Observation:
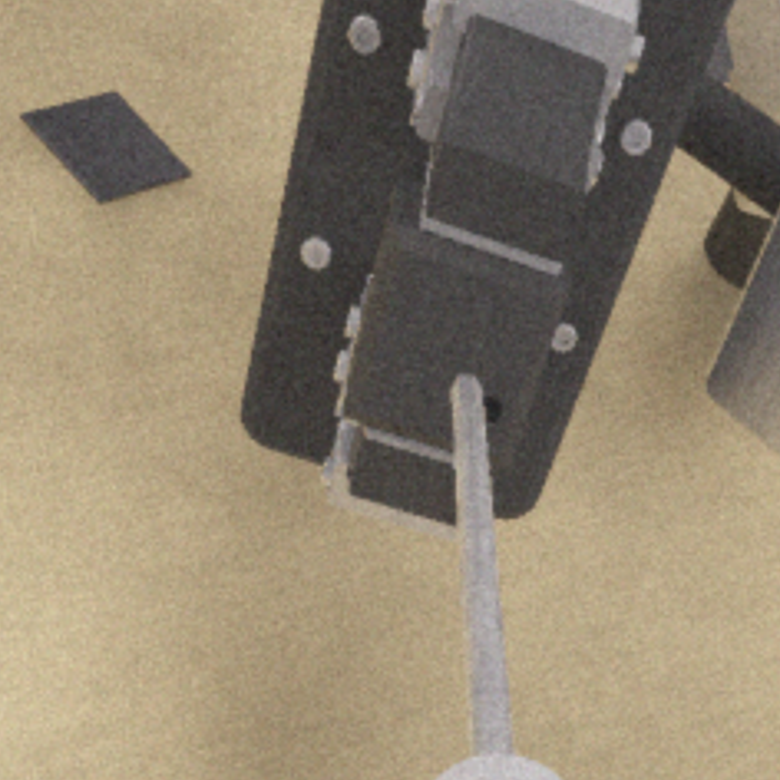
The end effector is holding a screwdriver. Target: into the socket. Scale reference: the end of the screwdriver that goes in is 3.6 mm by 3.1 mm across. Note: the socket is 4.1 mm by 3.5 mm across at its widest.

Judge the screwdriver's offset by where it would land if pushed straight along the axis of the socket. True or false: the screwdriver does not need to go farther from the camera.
False
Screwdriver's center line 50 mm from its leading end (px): [480, 582]
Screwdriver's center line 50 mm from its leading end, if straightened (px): [466, 594]
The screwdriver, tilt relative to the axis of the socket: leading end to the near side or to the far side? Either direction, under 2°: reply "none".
none
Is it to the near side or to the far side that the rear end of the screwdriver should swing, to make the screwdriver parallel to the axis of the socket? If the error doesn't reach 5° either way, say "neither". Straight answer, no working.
neither
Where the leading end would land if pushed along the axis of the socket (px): [466, 299]
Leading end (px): [466, 387]
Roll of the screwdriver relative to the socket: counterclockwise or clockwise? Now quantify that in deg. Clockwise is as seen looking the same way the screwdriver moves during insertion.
Can't tell exactly from this view: probably between 3° counterclockwise and 34° counterclockwise. A closer look or another angle would help.
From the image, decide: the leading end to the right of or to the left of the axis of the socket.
Left
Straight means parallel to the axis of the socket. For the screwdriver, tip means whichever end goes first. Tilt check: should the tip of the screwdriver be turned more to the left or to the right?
right
